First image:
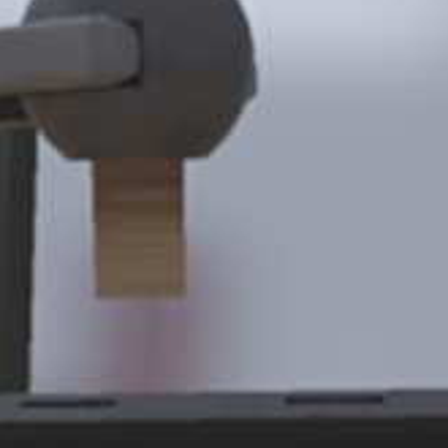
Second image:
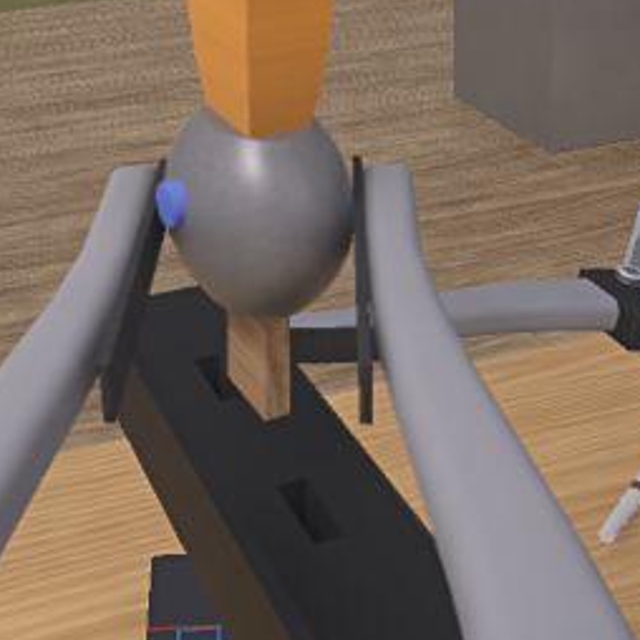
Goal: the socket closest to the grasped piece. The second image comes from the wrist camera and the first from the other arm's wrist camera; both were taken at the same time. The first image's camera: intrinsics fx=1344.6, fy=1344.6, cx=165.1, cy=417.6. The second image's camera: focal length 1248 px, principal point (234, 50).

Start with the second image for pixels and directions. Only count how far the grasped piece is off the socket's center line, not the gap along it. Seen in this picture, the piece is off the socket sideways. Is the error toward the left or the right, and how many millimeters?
Toward the left, 5.5 mm
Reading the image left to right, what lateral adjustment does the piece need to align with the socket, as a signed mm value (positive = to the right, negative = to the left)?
+5.5 mm
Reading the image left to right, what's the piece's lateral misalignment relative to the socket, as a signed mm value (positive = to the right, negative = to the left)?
-5.5 mm
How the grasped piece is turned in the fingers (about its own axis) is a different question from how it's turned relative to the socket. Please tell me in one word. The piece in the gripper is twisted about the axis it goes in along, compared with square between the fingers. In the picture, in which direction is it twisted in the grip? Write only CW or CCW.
CCW
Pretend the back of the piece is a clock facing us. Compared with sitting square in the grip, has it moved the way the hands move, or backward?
It has moved backward, 30.0°.
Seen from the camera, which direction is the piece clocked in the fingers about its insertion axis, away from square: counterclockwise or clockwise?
counterclockwise
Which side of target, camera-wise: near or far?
Far.
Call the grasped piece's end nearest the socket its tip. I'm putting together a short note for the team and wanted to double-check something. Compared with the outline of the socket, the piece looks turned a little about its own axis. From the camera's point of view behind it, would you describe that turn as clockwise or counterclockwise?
Counterclockwise
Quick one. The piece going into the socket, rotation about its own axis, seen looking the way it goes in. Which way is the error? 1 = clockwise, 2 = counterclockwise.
2
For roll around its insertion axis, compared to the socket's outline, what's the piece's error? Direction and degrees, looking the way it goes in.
Counterclockwise 3.9°
